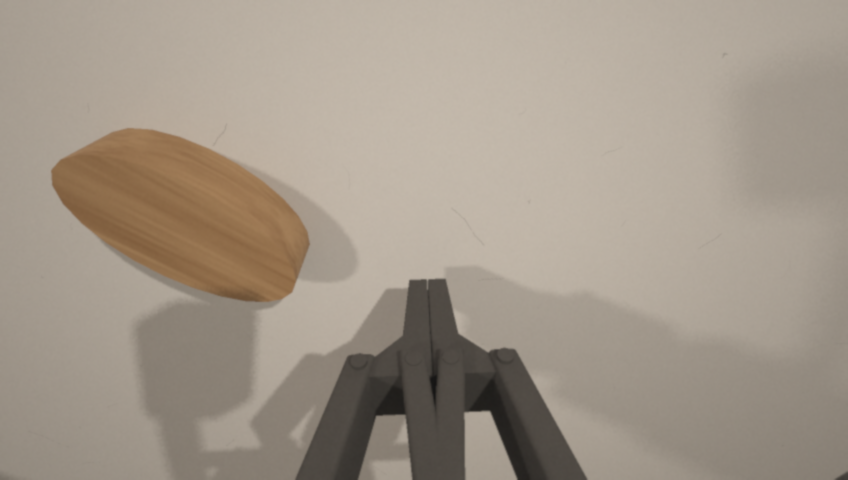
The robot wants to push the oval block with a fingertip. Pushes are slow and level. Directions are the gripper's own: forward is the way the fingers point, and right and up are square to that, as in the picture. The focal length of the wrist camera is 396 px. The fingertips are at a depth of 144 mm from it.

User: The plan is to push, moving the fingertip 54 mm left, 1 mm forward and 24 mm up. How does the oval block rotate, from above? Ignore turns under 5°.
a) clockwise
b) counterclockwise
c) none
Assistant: c

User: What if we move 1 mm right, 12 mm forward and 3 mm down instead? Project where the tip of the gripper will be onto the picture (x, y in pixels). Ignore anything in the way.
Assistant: (428, 282)
